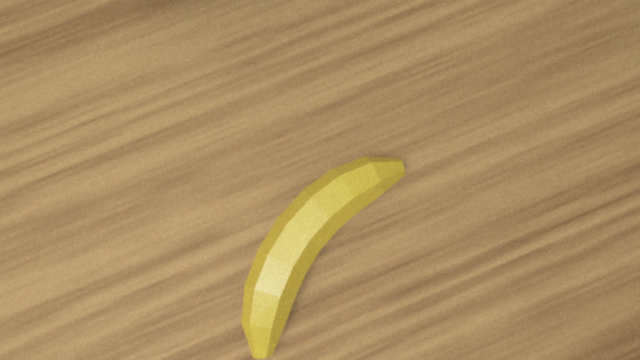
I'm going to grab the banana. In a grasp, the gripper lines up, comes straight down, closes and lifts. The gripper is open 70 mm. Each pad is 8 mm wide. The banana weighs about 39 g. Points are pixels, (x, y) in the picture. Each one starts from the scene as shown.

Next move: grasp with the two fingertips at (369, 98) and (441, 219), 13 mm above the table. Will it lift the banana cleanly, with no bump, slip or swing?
No.

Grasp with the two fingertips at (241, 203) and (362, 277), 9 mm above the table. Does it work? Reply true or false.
true

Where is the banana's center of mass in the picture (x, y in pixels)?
(307, 239)
